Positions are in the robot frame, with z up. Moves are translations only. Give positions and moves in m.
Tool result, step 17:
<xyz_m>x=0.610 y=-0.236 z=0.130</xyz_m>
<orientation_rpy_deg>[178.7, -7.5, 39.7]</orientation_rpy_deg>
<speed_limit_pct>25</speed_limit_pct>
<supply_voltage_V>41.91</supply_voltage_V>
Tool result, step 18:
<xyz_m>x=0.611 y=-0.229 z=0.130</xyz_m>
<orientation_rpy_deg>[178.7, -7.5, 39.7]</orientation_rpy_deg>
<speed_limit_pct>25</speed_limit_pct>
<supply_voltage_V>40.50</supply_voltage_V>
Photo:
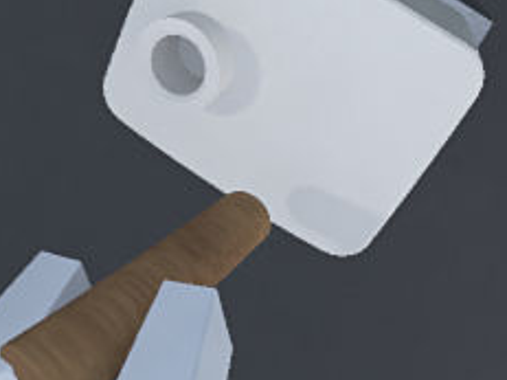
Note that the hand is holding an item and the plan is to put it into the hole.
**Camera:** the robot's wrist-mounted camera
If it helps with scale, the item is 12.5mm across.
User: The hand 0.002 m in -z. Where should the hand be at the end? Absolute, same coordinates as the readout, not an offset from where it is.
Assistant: x=0.611 y=-0.229 z=0.128
